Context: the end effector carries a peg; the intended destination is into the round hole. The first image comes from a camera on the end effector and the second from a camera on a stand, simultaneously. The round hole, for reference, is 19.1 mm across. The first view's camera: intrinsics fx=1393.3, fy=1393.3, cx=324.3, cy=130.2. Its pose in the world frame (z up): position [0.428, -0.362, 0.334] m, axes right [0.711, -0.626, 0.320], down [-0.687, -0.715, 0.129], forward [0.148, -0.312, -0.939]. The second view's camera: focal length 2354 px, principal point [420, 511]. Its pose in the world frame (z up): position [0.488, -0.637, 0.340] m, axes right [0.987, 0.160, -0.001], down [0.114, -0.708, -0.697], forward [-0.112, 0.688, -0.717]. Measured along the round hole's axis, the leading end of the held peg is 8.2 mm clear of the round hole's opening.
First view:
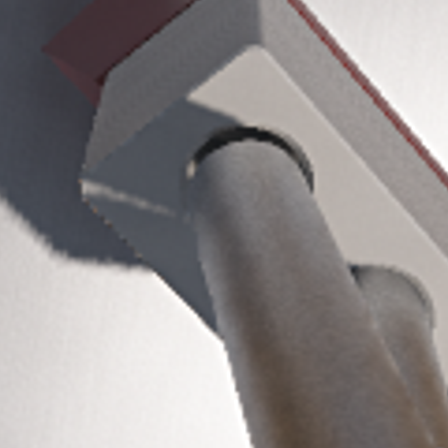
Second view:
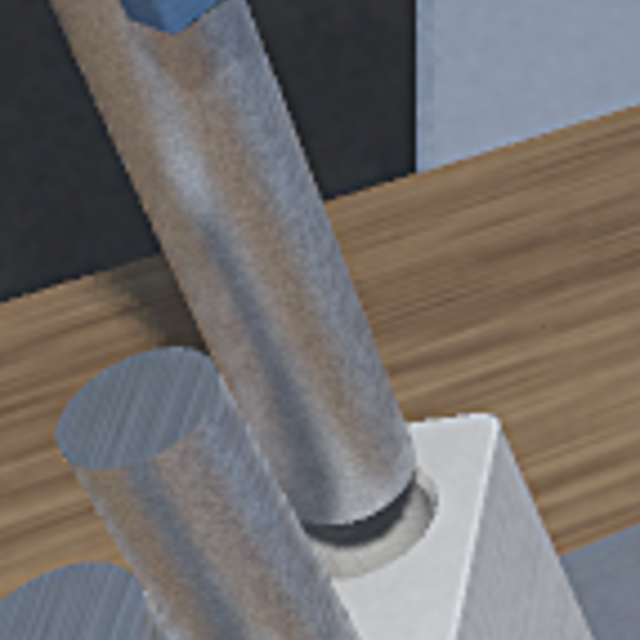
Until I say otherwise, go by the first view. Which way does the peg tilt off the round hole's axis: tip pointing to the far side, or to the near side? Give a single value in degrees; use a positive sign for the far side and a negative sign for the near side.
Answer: 0
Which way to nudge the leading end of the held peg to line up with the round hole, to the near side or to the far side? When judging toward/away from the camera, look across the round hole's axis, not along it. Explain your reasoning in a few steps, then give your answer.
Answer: The first view: tip at [246, 197], round hole at [246, 185]
The second view: tip at [344, 468], round hole at [358, 519]
Let g be the gap along the axis, d the offset away from the first view's camera, and s the offset to the right in the first view
s ≈ 0.0 mm
In the first view it looks 1.8 mm out along the axis: 0.39 g + 0.92 d = 1.8
In the second view it looks 6.7 mm out along the axis: 0.78 g - 0.24 d - 0.58 s = 6.7
Solving: g = 8.1 mm, d = -1.5 mm
Final answer: far side
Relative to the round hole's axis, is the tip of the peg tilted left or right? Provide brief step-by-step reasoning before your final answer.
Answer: Tip at [246, 197]
50 mm back along its center line: [307, 360]
If it were straight, that would be at [250, 362]
The difference has a component of 57.7 px right
At about 8.26 px/mm, that's 57.7 / 8.26 = 7.0 mm
Its tail end leans asin(7.0 / 50) = 8° that way, so its tip points left
Final answer: left
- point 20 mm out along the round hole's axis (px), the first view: [247, 238]
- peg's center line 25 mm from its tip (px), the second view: [287, 332]
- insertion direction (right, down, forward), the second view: [0.33, 0.69, 0.64]
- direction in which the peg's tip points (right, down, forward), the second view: [0.25, 0.64, 0.73]
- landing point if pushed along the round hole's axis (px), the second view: [366, 512]
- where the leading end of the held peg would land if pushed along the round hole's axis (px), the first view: [246, 177]
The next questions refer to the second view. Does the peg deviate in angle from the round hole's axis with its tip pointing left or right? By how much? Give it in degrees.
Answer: 3° left
